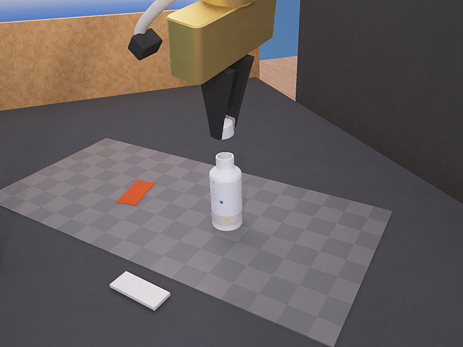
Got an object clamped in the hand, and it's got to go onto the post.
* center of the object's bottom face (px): [223, 134]
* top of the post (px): [224, 155]
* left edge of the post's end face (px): [216, 156]
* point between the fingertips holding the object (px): [223, 132]
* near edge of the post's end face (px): [224, 159]
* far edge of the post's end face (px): [224, 152]
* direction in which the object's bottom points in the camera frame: [0.12, 0.80, 0.58]
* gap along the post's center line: 32.6 mm
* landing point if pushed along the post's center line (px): [224, 156]
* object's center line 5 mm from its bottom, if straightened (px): [223, 130]
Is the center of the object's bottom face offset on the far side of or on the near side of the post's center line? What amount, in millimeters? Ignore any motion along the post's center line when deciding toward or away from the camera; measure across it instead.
Can't tell exactly from this view: somewhere between 3.0 mm to the near side and 10.0 mm to the far side. I'd look again from closer, or from another side.
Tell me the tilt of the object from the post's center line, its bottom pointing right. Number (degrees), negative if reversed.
6
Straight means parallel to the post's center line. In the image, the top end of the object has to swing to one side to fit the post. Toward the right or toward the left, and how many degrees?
Toward the right, 6°
